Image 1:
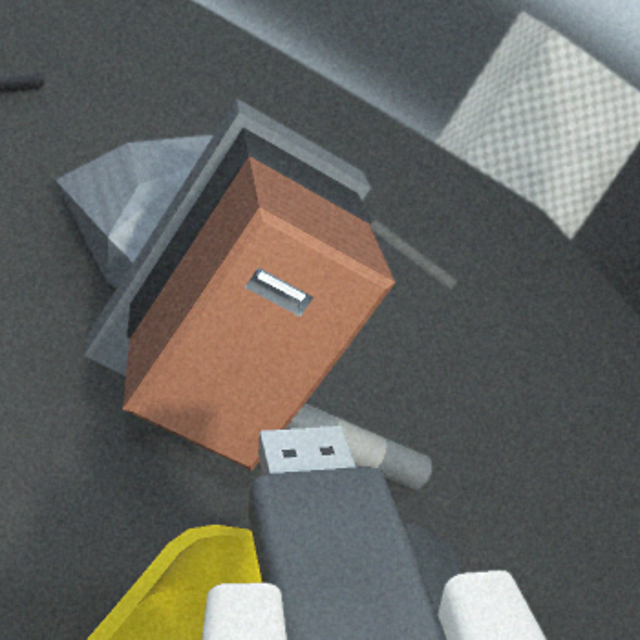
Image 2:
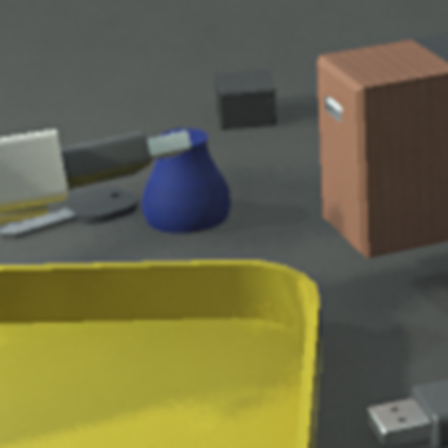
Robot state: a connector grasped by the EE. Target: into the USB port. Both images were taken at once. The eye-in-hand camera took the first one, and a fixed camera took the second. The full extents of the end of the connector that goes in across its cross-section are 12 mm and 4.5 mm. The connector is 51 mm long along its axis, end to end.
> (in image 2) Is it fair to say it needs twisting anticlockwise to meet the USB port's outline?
No

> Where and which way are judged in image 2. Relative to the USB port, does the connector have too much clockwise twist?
No.

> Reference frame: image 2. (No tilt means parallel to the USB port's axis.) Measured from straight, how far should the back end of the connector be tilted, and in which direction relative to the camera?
5.1°, away from the camera

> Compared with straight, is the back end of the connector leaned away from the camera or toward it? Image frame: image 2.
Toward the camera

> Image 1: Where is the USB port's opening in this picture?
[279, 292]

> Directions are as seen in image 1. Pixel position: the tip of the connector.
[299, 439]

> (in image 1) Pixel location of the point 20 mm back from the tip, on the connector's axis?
[327, 534]

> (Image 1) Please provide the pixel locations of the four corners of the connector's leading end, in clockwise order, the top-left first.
[259, 430], [341, 424], [338, 449], [257, 454]

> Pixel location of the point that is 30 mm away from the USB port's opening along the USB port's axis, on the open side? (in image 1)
[296, 379]

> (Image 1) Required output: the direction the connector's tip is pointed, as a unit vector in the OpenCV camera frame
[-0.07, -0.36, 0.93]

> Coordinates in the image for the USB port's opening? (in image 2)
[332, 108]

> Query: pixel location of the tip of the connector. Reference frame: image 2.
[181, 143]

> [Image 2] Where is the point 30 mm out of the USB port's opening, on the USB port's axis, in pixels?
[229, 127]

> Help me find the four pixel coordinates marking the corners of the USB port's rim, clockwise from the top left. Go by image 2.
[324, 93], [341, 107], [341, 123], [324, 109]

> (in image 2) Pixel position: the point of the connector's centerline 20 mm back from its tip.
[110, 159]

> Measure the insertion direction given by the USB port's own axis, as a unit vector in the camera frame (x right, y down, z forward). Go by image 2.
[0.91, -0.13, 0.39]

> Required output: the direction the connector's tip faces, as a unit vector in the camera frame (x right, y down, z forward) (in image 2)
[0.87, -0.15, 0.47]

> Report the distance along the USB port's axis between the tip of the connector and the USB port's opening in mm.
43.4 mm

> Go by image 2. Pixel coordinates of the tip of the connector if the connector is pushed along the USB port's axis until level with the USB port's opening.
[333, 116]

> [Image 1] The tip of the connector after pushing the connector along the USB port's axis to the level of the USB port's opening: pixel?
[274, 301]

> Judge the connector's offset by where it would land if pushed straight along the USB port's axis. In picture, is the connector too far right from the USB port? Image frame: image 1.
No

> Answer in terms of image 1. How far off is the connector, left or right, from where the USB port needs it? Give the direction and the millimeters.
1.2 mm left
